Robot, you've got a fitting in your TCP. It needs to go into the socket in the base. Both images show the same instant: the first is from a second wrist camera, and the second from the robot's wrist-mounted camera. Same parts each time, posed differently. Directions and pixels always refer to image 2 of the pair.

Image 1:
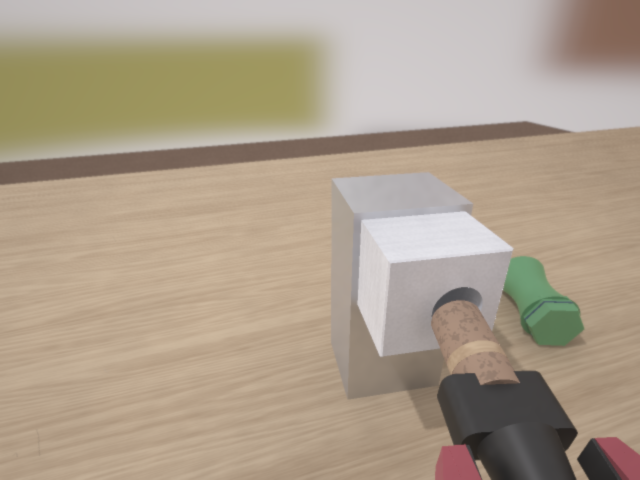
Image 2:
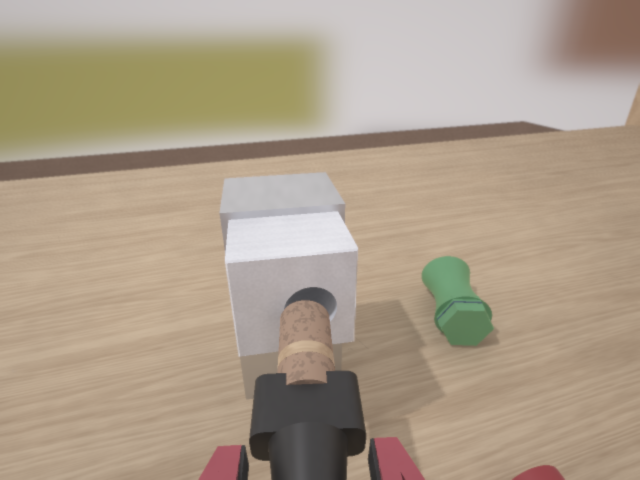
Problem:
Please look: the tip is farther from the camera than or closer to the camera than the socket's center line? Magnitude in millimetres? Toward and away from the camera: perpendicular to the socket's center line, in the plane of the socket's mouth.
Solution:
Farther, 0.2 mm
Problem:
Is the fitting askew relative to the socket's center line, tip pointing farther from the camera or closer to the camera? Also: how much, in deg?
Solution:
Closer, 4.4 deg
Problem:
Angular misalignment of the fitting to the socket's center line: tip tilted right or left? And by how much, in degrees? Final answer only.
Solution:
Right, 7.7 deg
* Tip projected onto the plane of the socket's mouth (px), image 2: (303, 311)
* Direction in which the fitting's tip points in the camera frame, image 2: [-0.05, -0.54, 0.84]

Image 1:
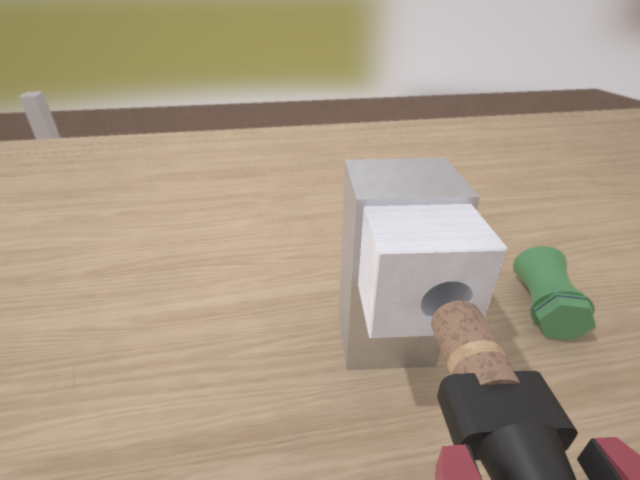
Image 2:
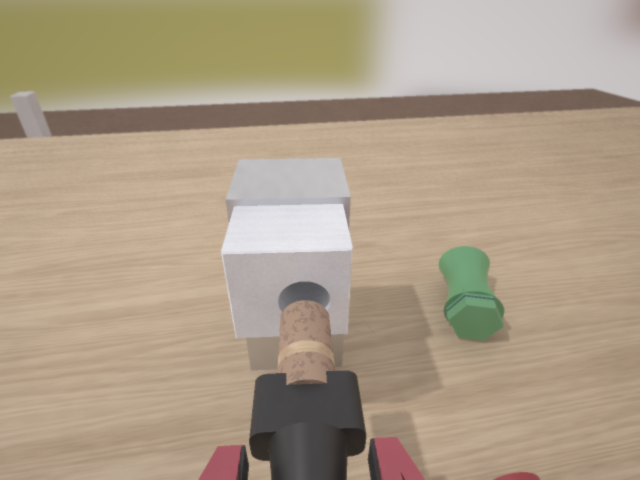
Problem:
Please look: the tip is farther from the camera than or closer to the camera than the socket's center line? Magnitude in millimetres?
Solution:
0.0 mm
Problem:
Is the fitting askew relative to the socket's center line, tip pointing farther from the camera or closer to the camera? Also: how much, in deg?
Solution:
0.0 deg
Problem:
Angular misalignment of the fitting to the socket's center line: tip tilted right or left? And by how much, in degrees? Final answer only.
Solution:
0.0 deg
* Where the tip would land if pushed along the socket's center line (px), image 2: (304, 301)
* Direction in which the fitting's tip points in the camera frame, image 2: [-0.05, -0.54, 0.84]

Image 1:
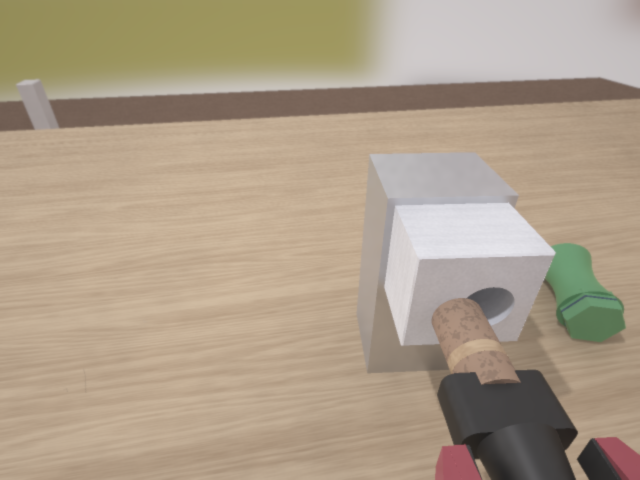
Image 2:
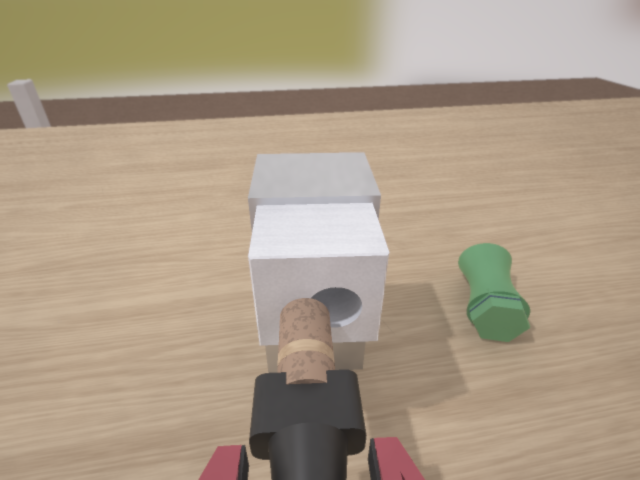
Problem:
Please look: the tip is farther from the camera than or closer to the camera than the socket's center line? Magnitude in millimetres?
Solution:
Farther, 1.6 mm
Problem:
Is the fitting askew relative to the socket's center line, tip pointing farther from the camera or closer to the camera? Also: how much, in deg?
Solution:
0.0 deg
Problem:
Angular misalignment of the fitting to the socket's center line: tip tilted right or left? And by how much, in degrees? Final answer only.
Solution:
0.0 deg
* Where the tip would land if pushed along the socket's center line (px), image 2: (304, 314)
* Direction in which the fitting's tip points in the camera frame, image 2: [-0.05, -0.57, 0.82]

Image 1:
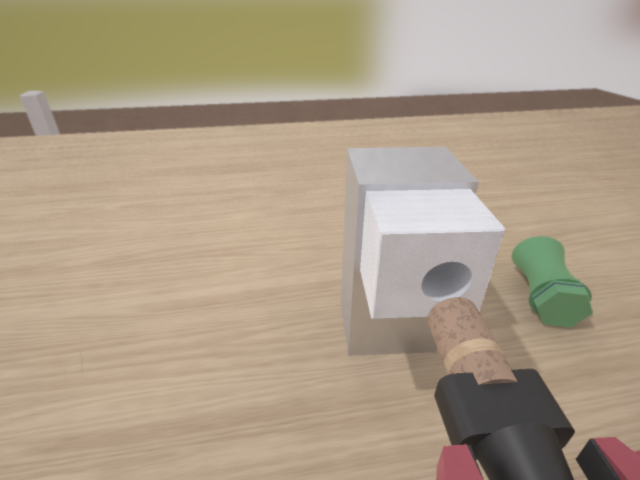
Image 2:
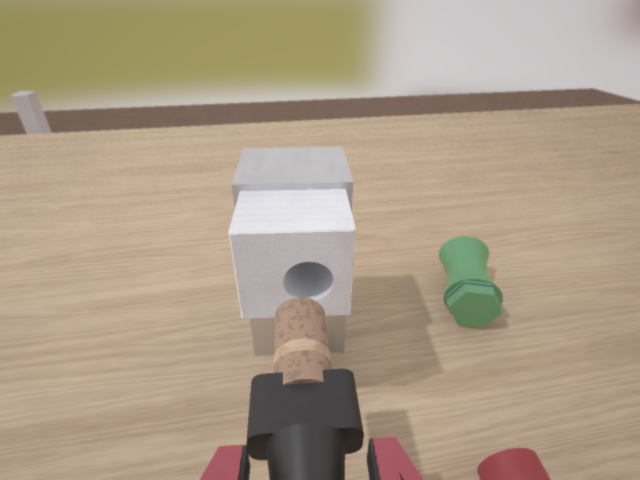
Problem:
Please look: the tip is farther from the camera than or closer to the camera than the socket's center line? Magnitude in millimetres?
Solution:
Farther, 1.1 mm
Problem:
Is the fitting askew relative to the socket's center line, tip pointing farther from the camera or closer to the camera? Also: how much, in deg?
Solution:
Closer, 2.2 deg
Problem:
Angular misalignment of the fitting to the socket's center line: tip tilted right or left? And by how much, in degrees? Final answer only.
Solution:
Left, 1.3 deg
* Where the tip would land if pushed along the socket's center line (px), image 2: (299, 285)
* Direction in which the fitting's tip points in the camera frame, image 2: [-0.08, -0.58, 0.81]
